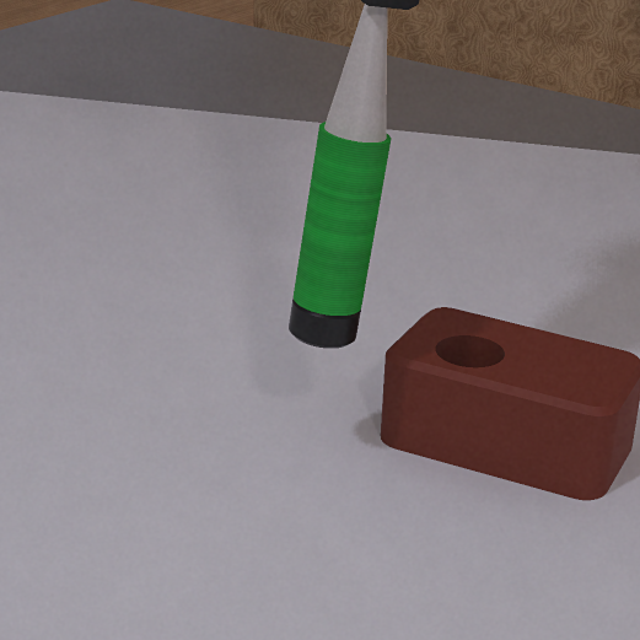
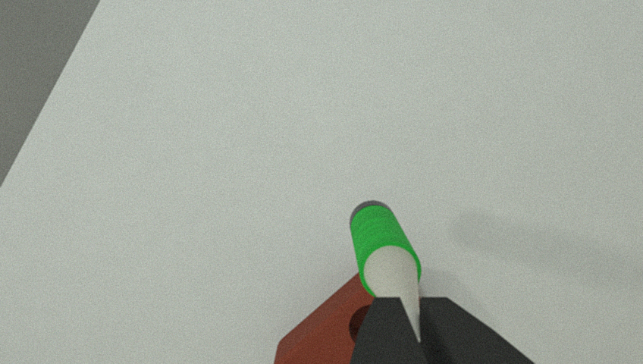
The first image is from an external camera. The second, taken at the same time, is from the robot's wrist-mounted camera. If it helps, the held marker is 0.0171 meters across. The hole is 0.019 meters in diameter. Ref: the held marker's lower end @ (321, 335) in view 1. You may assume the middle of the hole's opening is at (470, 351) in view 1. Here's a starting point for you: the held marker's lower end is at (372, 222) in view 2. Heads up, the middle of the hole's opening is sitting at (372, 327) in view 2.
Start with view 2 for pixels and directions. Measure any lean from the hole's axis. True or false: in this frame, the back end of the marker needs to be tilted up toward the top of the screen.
True
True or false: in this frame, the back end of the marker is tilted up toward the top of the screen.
False
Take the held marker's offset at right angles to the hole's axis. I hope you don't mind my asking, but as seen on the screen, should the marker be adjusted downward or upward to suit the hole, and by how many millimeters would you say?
Downward, 44.2 mm
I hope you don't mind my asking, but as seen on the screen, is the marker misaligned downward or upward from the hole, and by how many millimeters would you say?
Upward, 44.2 mm
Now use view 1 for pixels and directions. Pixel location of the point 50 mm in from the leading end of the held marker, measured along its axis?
(353, 145)
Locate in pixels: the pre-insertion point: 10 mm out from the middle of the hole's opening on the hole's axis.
(473, 318)
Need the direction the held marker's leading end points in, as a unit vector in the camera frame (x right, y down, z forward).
[-0.21, 0.89, 0.40]
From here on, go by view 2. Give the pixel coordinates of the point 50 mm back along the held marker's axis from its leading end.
(388, 267)
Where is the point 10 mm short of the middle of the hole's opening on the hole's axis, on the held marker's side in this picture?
(375, 336)
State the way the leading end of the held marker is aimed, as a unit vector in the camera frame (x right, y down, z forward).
[0.00, -0.17, 0.99]
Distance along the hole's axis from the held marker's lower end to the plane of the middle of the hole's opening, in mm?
12.4 mm
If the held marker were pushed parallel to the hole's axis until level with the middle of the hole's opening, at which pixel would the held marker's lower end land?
(369, 217)
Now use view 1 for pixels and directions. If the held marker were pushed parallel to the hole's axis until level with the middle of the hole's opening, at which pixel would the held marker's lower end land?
(320, 378)
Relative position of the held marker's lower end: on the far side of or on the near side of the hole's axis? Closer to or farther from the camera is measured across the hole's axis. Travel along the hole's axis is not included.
Near side
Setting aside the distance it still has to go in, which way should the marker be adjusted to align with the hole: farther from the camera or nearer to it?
Farther
